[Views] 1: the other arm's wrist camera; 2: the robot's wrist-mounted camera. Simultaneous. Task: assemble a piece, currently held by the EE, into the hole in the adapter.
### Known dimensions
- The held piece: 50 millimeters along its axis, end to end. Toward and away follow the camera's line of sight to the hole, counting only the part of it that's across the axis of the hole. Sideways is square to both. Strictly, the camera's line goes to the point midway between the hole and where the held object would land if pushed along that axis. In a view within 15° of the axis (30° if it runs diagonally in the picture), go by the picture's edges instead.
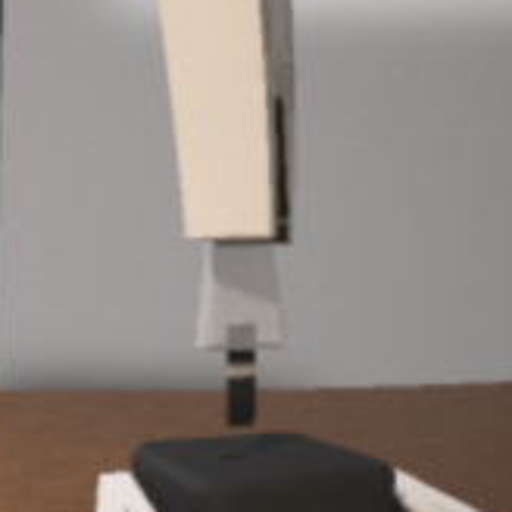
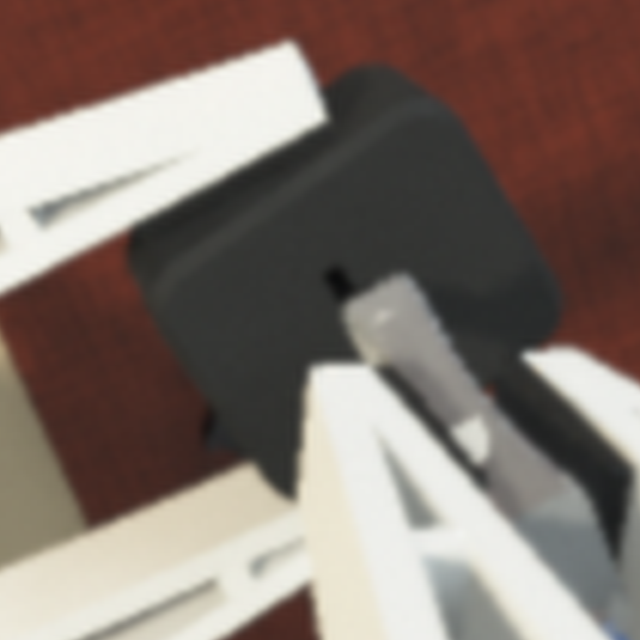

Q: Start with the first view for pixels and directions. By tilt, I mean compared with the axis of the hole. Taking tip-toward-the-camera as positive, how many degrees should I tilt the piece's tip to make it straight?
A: 2 degrees
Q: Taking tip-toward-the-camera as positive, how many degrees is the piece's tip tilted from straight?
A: -2 degrees
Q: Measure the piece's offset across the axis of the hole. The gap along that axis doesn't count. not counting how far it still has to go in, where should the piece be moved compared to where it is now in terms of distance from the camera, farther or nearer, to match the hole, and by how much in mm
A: nearer, 1.4 mm
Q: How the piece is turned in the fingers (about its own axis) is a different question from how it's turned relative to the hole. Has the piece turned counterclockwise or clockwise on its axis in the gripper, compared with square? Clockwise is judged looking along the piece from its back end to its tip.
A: Counterclockwise
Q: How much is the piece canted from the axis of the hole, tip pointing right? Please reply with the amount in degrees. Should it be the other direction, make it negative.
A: 1
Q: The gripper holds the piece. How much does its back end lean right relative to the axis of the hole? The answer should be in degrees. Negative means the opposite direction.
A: -1
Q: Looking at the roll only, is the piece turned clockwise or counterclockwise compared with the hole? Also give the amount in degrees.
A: Hard to tell from this view: probably between 31° clockwise and 3° counterclockwise. I'd look again from closer, or from another side.
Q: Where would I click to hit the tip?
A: (240,426)
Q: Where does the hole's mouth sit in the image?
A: (236,456)
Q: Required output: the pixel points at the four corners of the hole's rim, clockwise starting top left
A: (219,456), (247,454), (253,456), (224,459)
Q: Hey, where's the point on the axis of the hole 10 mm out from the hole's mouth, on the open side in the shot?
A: (238,382)
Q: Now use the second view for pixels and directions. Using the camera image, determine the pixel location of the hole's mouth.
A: (342,287)
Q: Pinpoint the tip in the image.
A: (369,303)
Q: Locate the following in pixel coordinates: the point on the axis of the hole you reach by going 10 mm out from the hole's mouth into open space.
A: (373,326)
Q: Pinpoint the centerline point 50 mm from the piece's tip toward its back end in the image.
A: (562,576)
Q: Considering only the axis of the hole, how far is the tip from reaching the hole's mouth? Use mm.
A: 3.9 mm
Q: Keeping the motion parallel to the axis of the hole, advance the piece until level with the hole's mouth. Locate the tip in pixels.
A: (357,288)
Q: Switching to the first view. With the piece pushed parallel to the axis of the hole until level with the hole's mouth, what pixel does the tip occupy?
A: (239,454)
